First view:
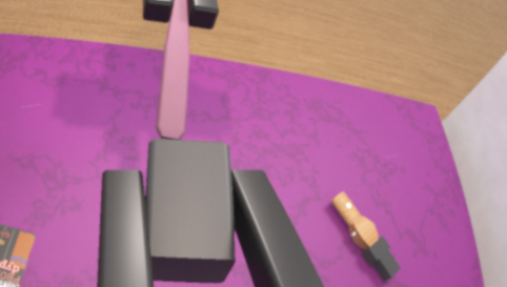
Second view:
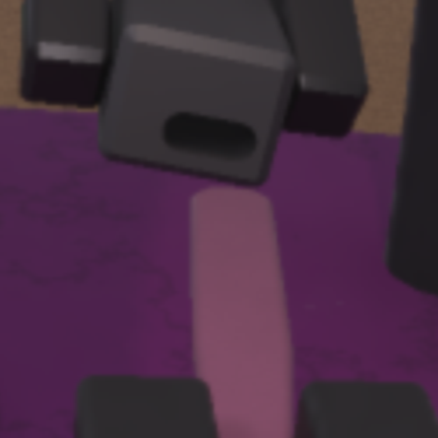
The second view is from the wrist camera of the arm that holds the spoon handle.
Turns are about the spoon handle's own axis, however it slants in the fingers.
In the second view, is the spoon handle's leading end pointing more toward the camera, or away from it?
Away
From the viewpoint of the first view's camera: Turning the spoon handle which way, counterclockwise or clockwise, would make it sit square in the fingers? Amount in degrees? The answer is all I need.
0°
